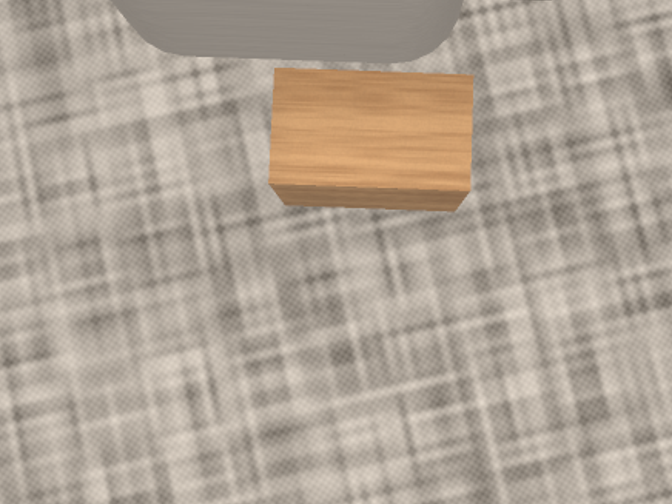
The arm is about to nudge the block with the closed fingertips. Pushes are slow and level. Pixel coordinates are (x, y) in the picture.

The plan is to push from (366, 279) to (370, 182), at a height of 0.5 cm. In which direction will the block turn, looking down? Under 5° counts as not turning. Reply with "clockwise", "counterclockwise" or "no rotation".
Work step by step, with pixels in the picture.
In the picture, it goes mostly up.
The center of mass is at (371, 145). Projected to the push's height, it's at (371, 155).
The push's line passes through the center of mass.
Pushing up, through the center of mass, slides it with almost no turn.
Answer: no rotation
